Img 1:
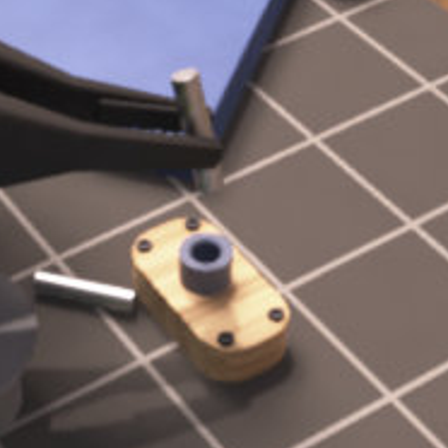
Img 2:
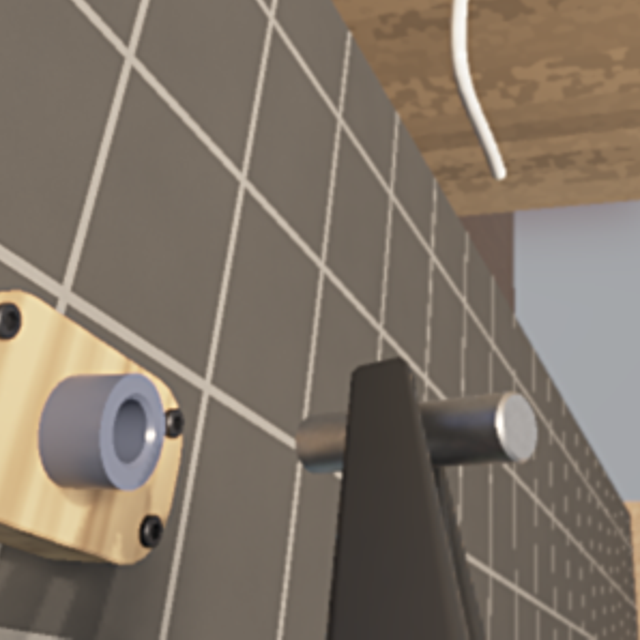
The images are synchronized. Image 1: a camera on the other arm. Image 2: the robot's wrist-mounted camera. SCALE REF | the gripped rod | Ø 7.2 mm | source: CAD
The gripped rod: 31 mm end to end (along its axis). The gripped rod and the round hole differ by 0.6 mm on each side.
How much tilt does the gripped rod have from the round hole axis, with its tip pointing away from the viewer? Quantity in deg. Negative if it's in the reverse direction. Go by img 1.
-17
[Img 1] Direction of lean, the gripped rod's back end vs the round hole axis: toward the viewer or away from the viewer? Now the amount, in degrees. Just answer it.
17° away
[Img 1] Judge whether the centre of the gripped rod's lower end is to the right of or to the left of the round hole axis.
Right
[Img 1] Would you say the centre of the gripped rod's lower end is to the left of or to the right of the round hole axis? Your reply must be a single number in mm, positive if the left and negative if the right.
-1
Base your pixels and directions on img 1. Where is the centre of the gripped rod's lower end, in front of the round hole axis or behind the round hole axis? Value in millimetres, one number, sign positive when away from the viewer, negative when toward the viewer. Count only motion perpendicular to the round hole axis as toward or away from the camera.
-3
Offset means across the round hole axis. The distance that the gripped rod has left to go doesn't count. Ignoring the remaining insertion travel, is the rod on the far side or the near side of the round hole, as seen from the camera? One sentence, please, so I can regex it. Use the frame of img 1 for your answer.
It is on the near side.
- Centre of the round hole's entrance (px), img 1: (206, 251)
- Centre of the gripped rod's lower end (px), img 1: (211, 187)
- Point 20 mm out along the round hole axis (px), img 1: (207, 196)
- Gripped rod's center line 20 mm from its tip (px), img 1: (194, 114)
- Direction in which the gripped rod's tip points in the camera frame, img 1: [0.25, 0.80, 0.55]
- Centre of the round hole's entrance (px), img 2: (134, 430)
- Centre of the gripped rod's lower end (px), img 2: (313, 444)
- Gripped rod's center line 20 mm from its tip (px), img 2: (438, 433)
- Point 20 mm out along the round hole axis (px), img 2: (266, 431)
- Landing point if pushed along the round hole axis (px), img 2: (144, 442)
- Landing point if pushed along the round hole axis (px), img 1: (209, 258)
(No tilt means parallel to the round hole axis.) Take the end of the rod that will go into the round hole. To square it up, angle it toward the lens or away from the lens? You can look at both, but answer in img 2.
Toward the lens
